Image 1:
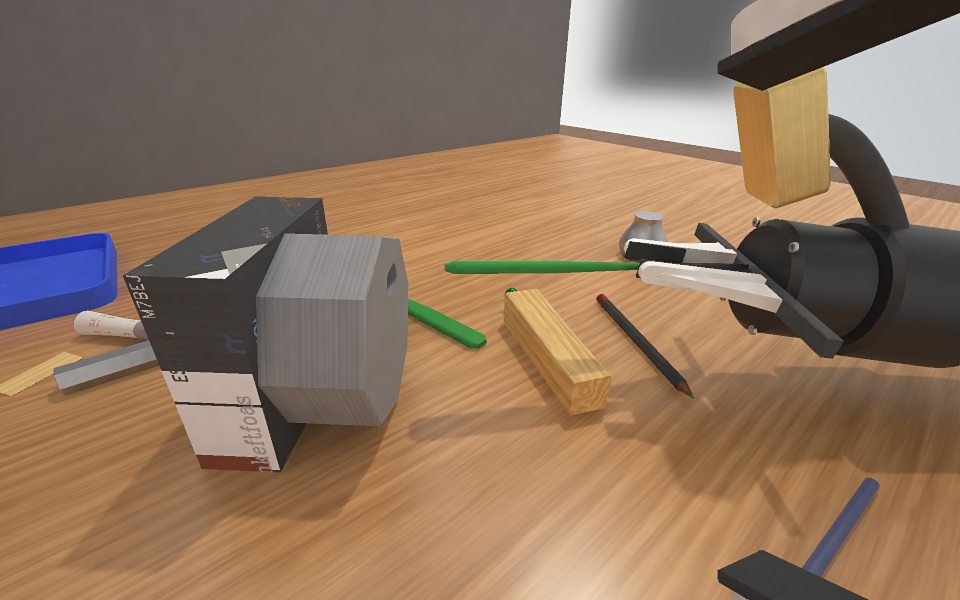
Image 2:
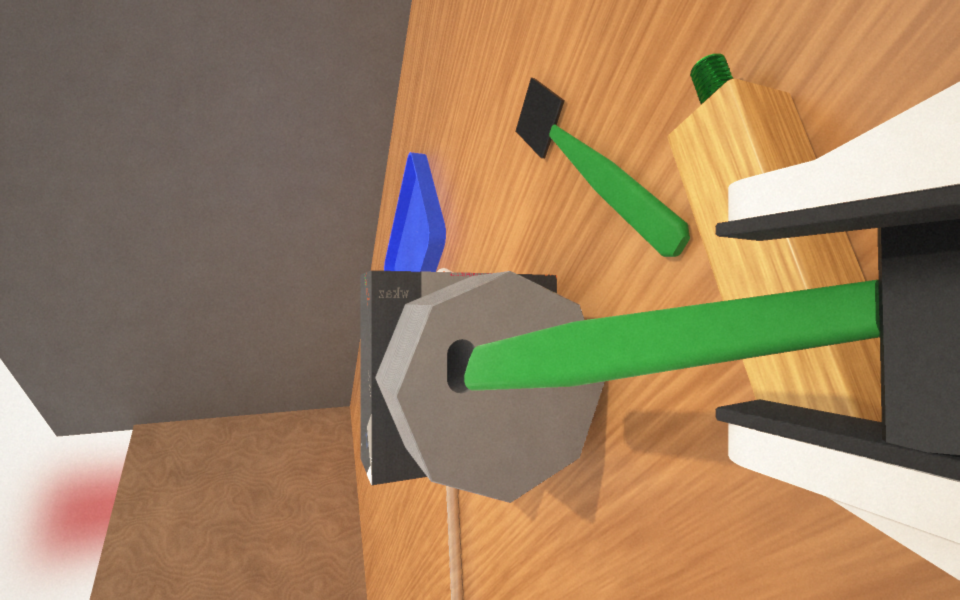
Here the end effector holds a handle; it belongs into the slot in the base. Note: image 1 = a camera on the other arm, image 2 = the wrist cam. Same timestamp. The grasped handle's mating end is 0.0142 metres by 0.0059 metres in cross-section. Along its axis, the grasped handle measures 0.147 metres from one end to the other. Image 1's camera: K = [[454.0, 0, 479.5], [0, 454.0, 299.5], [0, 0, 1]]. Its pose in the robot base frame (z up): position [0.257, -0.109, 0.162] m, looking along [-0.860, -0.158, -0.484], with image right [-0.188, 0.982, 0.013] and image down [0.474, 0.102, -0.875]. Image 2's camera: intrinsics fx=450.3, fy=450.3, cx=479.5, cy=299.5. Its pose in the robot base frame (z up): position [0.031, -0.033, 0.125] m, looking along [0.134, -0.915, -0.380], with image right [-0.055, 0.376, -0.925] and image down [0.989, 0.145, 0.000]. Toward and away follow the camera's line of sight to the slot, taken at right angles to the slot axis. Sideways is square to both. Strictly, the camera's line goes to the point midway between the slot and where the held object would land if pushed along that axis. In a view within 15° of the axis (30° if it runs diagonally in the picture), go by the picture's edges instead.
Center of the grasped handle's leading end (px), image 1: [445, 267]
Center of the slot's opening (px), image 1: [391, 279]
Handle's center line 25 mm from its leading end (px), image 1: [497, 266]
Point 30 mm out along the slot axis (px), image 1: [455, 281]
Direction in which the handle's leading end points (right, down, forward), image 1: [-0.99, 0.02, -0.16]
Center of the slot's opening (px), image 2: [461, 366]
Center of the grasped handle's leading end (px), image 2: [471, 368]
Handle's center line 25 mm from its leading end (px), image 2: [509, 362]
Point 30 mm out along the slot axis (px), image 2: [495, 379]
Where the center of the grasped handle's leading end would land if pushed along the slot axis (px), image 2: [447, 359]
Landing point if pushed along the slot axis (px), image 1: [392, 265]
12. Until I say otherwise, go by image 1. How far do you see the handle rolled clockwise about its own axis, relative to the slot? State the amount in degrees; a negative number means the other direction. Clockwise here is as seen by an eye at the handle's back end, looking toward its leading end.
22
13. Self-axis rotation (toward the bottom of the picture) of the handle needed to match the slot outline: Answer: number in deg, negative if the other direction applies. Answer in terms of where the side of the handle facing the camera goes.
22
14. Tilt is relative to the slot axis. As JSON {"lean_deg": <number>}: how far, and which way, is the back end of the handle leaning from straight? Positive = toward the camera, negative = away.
{"lean_deg": -11}
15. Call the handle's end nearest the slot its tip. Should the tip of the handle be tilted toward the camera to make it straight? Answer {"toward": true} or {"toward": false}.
{"toward": false}
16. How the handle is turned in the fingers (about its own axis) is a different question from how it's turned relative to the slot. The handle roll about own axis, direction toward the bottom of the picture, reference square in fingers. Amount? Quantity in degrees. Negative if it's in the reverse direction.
-23
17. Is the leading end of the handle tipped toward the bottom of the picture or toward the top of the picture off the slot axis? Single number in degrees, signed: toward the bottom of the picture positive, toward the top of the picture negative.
2
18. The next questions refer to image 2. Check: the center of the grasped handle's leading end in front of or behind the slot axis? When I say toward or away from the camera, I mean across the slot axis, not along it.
In front
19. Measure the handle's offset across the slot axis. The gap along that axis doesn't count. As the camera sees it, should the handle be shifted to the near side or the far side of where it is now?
the far side
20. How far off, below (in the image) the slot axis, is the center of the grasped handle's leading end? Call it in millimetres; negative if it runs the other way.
-0.5
